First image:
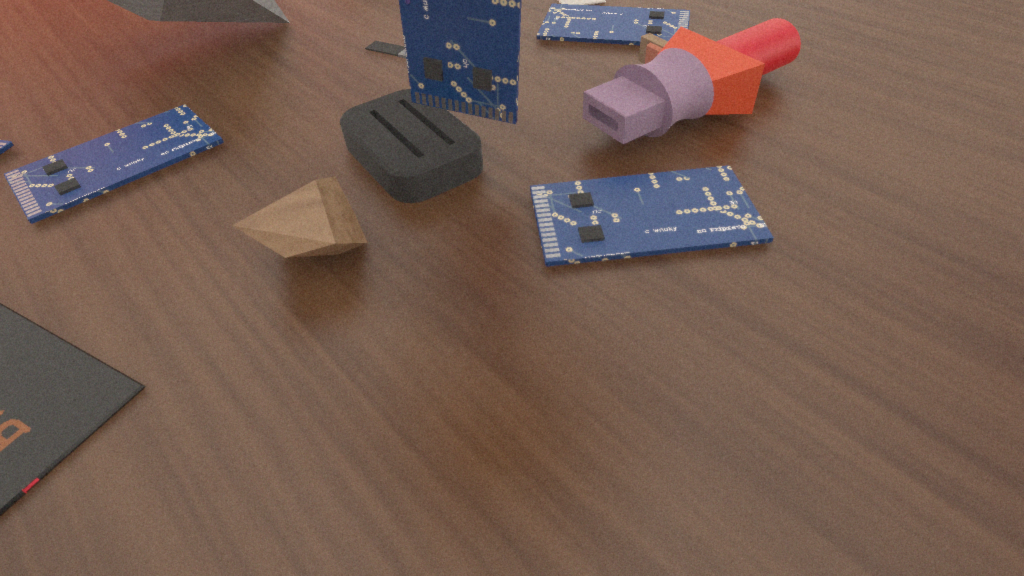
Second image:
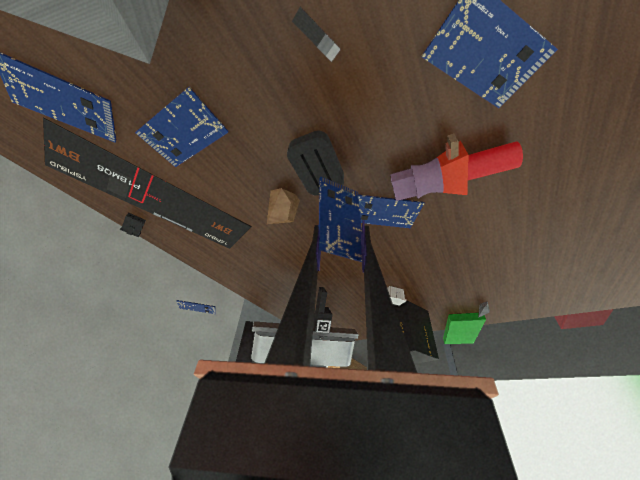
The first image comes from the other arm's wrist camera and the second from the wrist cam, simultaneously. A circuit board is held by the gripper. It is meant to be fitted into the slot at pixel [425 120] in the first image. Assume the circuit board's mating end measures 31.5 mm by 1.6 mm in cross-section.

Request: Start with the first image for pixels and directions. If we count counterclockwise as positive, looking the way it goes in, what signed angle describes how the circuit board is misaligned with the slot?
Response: 38°
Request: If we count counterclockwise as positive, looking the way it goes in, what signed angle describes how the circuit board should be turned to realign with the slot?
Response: -38°
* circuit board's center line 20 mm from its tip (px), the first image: (460, 48)
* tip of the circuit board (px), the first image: (464, 112)
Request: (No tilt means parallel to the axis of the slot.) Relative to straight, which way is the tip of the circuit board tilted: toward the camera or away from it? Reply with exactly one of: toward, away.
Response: away
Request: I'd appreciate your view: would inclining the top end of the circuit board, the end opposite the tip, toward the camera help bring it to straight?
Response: No
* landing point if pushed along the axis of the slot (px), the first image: (466, 130)
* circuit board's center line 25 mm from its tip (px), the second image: (340, 212)
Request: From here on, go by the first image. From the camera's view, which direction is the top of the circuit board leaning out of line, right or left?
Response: Right
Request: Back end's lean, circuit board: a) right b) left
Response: a
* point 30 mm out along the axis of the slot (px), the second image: (322, 197)
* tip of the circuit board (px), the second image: (339, 184)
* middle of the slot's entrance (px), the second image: (324, 168)
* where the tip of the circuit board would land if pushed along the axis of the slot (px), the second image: (339, 179)
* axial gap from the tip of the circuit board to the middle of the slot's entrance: 6 mm
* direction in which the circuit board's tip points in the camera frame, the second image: [0.01, -0.85, 0.52]
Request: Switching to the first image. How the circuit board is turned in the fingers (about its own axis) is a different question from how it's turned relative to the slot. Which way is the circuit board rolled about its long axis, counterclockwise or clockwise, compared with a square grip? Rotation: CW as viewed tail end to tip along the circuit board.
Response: clockwise
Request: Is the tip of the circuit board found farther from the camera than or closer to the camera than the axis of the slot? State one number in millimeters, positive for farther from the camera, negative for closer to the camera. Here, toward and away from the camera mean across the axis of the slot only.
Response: -8
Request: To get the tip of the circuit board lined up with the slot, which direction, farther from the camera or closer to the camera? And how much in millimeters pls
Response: 8 mm farther
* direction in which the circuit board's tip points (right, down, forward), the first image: [-0.02, 0.60, 0.80]
